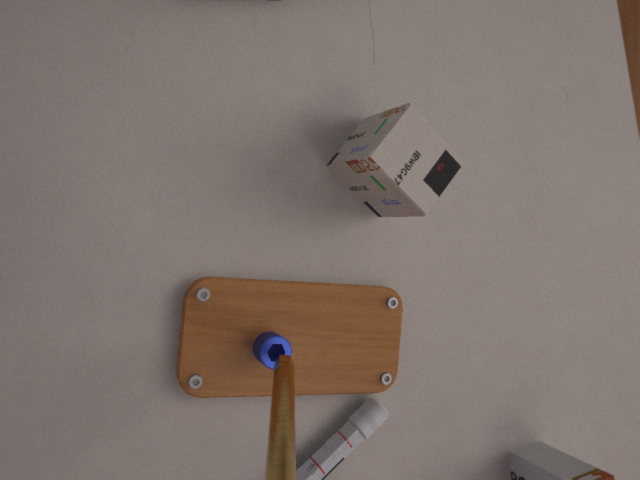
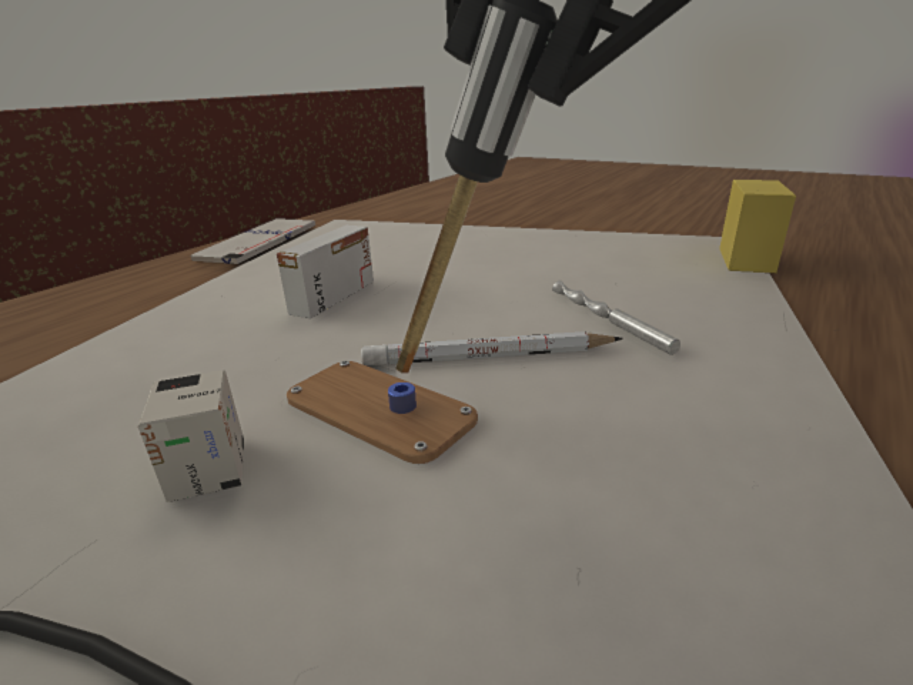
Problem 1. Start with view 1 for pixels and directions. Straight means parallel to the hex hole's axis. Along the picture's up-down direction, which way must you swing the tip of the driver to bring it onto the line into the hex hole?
Downward
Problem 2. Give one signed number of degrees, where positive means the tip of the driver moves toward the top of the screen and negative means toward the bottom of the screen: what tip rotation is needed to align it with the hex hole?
-6
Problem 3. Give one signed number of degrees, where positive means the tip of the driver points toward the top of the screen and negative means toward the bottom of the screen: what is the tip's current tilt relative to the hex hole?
6
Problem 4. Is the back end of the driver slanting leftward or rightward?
It slants leftward.
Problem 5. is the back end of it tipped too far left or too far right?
left
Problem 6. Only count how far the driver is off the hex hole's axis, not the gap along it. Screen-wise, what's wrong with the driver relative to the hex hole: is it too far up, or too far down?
It's too far down on the screen.
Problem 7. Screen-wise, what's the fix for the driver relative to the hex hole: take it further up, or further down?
Take it further up on the screen.
